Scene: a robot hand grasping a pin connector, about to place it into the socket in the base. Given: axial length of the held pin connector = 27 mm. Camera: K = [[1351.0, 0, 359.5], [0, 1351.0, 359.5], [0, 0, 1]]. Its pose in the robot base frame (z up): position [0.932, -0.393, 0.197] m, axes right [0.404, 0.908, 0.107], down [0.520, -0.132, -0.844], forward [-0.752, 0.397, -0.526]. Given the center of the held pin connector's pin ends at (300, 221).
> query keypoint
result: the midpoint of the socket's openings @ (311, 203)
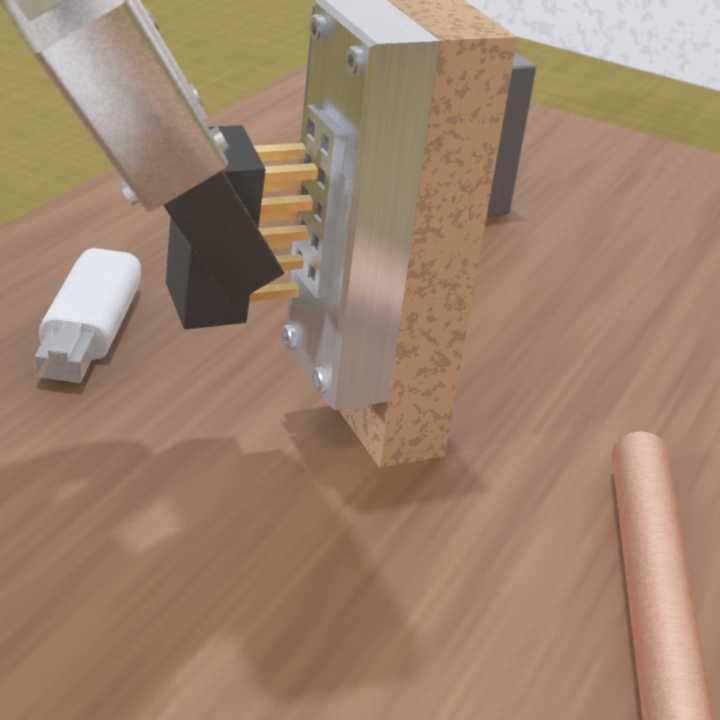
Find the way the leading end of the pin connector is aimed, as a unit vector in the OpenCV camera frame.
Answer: [0.93, -0.11, 0.35]
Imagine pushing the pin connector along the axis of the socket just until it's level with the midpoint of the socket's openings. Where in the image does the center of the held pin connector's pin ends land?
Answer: (316, 220)
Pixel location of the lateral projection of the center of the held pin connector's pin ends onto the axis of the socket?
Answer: (295, 204)
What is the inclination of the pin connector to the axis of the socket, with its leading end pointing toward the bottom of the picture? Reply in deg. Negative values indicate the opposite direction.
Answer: 1
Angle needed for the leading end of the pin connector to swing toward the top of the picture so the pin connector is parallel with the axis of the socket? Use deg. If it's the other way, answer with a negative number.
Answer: 1
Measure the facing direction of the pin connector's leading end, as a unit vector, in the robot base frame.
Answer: [0.05, 1.00, 0.01]
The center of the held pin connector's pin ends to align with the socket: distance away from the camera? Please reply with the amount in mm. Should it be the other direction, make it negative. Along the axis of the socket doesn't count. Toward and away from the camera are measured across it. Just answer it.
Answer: 2.1
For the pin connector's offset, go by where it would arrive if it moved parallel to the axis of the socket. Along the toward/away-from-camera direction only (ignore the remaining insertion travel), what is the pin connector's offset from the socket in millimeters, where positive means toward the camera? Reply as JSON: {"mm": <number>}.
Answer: {"mm": 2.1}
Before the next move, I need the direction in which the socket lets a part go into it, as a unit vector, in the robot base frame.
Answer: [0.00, 1.00, 0.00]
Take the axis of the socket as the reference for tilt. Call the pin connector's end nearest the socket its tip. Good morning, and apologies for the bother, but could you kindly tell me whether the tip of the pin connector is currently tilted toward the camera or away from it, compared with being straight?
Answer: Toward
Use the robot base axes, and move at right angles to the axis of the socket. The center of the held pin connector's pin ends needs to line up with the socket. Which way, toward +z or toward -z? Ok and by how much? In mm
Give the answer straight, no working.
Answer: +z, 2.5 mm
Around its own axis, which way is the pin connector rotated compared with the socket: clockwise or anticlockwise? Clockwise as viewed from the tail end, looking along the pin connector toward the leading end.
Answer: clockwise
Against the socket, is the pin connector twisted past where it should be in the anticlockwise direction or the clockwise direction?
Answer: clockwise
